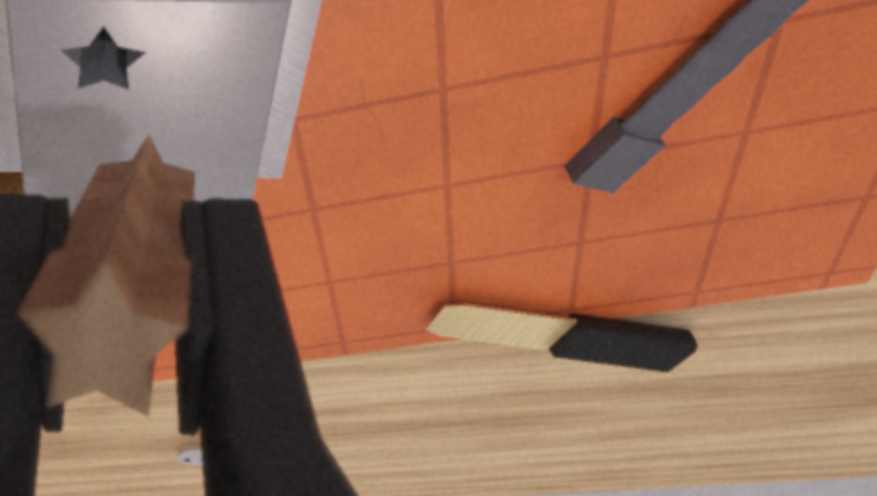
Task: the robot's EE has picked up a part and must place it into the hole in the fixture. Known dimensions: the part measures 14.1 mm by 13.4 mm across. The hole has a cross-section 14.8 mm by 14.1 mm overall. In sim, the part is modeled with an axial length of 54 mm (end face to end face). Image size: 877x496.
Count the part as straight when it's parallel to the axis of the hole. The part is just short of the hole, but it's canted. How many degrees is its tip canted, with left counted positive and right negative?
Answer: -5°
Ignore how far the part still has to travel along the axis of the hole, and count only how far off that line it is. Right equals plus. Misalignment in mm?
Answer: 7.2 mm
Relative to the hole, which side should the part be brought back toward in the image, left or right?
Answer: Left
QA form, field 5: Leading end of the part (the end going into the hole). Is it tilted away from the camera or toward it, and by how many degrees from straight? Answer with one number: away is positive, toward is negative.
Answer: 33°
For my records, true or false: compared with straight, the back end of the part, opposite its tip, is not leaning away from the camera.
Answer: True
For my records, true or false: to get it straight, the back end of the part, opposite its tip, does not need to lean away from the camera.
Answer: False
